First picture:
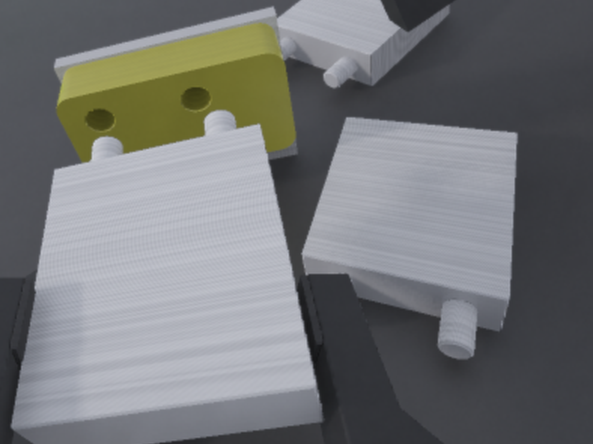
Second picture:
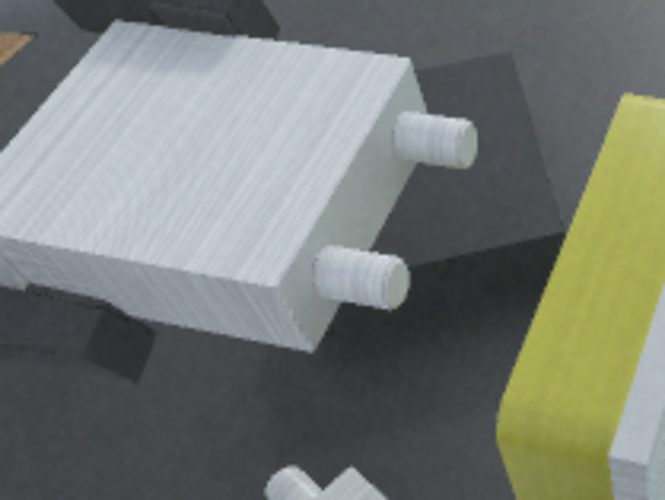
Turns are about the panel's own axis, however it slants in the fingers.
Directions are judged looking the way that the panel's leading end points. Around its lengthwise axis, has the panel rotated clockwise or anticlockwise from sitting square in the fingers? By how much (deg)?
16° anticlockwise
